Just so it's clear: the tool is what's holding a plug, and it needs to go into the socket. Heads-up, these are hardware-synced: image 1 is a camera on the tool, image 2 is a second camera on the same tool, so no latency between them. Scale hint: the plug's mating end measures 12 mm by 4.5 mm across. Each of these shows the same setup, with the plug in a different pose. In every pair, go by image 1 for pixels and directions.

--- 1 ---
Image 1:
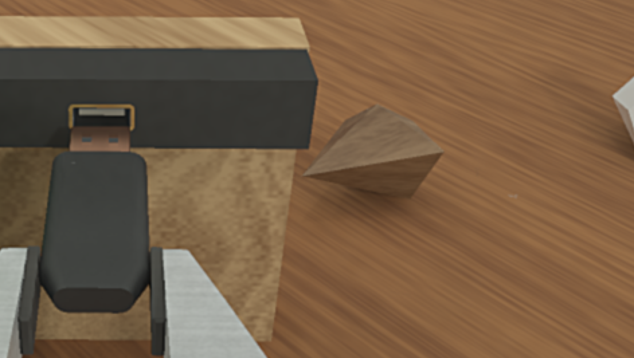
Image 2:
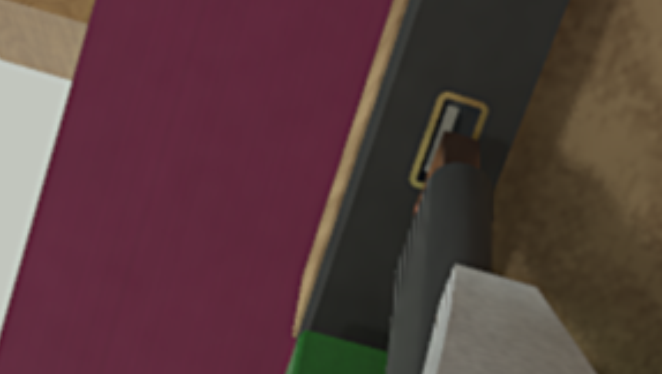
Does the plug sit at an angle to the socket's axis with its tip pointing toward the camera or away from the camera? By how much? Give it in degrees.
0 degrees

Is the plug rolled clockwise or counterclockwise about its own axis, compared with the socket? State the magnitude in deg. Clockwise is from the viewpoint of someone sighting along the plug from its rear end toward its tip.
0 degrees
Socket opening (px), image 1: (101,117)

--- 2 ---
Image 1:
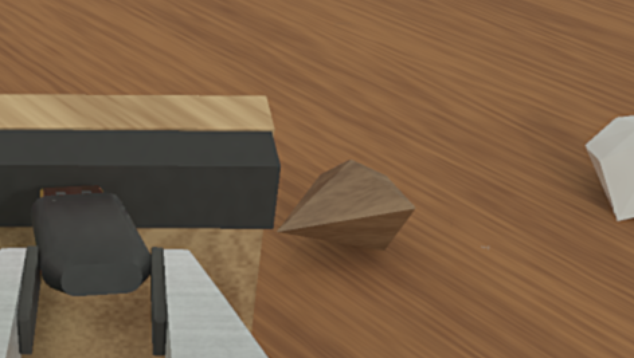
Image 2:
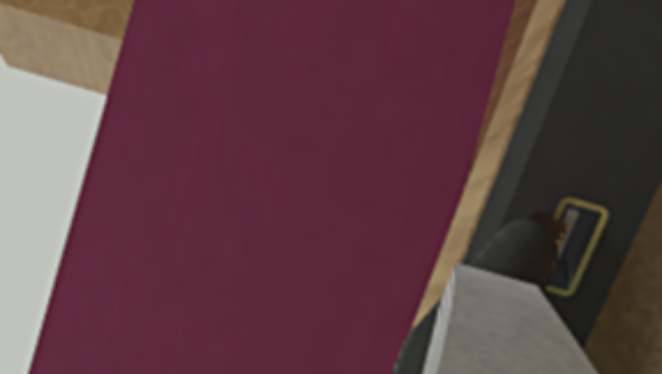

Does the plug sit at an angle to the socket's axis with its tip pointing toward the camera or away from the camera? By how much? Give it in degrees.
20 degrees away

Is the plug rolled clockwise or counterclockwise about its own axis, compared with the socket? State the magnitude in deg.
0 degrees
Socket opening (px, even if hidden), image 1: (72,200)
